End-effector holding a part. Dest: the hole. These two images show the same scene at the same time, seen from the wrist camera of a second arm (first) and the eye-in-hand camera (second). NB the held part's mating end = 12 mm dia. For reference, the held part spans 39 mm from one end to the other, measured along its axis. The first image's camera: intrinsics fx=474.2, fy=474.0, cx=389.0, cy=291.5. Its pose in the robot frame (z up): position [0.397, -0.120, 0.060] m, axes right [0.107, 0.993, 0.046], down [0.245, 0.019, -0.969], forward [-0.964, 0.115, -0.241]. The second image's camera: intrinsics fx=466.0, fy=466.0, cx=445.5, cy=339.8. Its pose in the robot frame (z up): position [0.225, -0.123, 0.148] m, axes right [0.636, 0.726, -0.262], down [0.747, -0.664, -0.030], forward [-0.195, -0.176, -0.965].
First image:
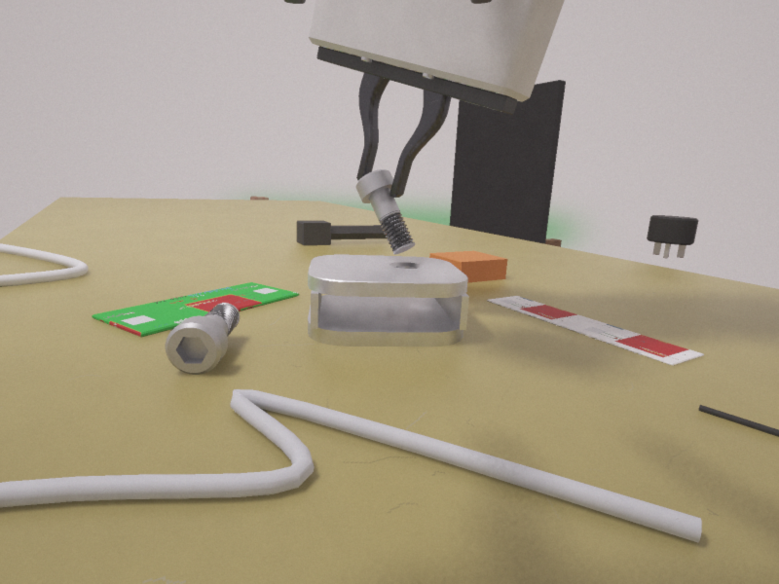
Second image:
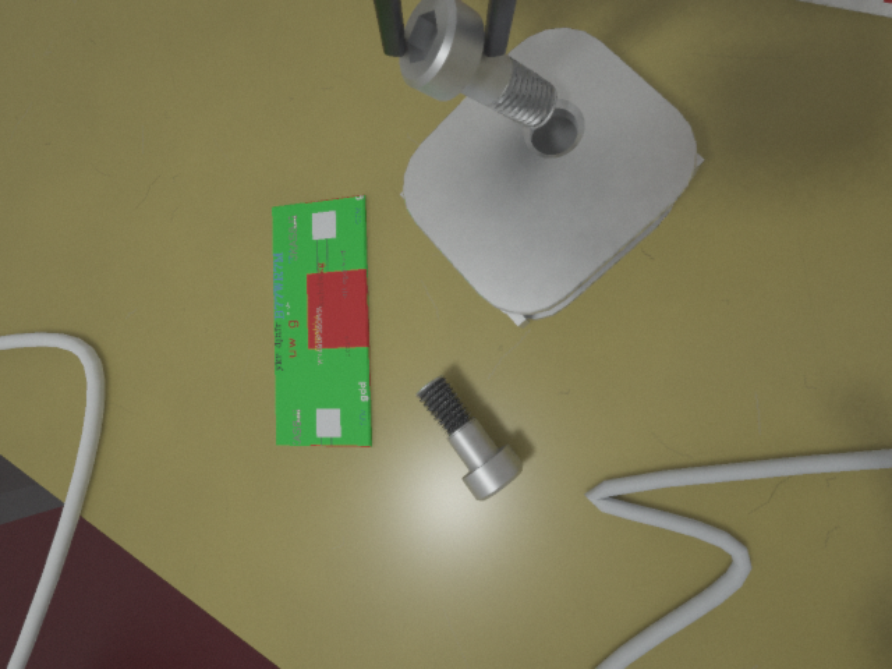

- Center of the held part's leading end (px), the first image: (404, 249)
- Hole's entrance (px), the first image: (406, 265)
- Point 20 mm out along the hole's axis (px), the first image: (408, 223)
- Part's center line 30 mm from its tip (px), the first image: (379, 194)
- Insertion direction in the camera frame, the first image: [-0.05, 0.97, 0.24]
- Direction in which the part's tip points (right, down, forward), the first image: [0.41, 0.91, -0.11]
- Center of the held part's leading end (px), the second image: (539, 106)
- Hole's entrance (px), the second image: (553, 128)
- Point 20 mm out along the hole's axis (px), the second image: (550, 88)
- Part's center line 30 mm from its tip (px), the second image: (455, 56)
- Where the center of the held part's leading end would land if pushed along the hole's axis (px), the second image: (541, 119)
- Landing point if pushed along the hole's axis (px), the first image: (403, 263)
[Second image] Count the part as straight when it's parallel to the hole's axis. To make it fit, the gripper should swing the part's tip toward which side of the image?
Left
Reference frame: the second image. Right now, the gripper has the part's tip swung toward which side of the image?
Right
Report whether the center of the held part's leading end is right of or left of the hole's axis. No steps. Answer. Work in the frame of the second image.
Left
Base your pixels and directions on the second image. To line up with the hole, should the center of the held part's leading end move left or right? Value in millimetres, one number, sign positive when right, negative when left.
3.0
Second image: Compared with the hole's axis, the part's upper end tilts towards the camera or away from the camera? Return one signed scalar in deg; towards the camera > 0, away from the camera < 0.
-4
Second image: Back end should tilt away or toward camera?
toward
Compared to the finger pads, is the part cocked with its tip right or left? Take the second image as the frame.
Right
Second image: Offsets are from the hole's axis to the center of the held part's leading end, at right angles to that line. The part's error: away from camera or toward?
Away from the camera.
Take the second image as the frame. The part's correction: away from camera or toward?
Toward the camera.
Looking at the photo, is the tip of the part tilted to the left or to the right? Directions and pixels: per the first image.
To the right.
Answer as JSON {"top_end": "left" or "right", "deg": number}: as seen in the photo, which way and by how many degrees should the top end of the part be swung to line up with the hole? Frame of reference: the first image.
{"top_end": "right", "deg": 27}
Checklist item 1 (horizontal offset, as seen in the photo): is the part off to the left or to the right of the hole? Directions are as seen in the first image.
Left
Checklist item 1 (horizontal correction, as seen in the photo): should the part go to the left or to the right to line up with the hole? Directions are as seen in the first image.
Right
